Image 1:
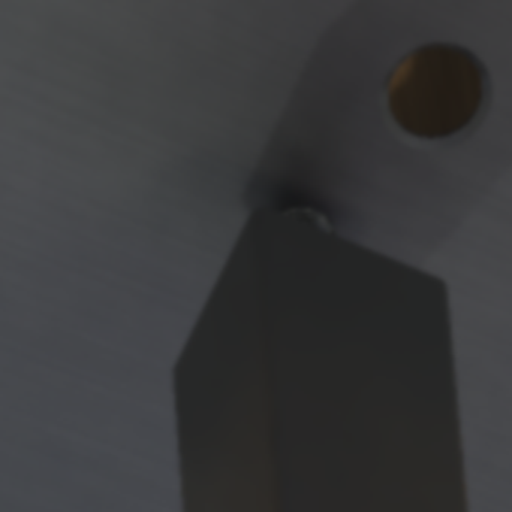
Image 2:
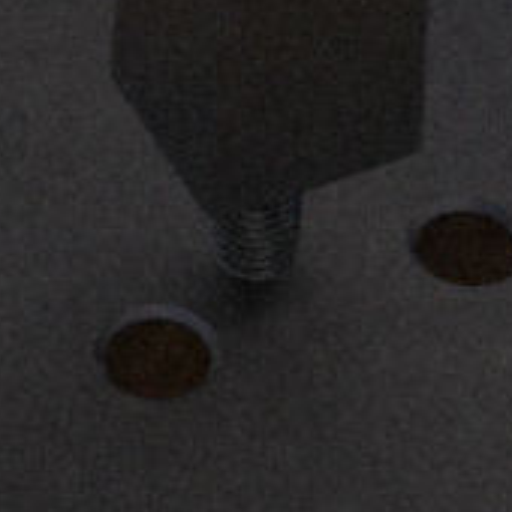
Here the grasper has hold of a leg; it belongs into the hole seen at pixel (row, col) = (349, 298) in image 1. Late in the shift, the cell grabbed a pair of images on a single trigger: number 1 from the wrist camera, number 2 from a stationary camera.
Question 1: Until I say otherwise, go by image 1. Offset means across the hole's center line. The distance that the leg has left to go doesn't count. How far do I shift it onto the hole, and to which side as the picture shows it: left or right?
1.1 mm to the left

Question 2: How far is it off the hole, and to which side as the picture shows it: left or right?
1.1 mm to the right

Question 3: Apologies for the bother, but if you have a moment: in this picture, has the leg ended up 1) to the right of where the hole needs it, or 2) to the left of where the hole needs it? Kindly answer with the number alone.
1

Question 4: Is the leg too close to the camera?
Yes.

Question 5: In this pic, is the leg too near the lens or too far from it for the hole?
Too near

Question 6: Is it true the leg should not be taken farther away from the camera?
No
